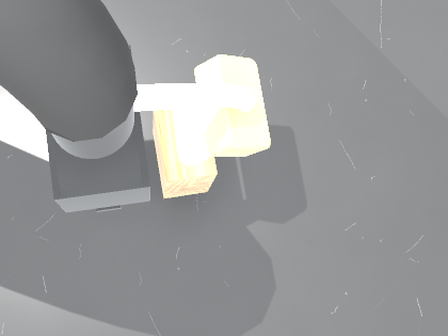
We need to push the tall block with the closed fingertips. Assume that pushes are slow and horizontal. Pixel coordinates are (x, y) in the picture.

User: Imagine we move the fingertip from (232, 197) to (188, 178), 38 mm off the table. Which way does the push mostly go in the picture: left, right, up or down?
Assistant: left

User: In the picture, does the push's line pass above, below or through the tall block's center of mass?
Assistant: Below it

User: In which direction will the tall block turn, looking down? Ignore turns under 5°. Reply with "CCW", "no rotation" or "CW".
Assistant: CW
